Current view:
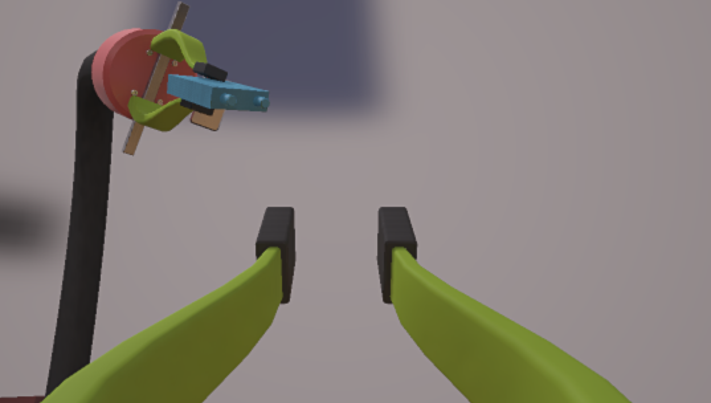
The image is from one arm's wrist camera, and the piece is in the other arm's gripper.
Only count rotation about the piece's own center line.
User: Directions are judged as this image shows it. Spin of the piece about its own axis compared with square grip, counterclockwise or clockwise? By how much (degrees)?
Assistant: 17 degrees counterclockwise
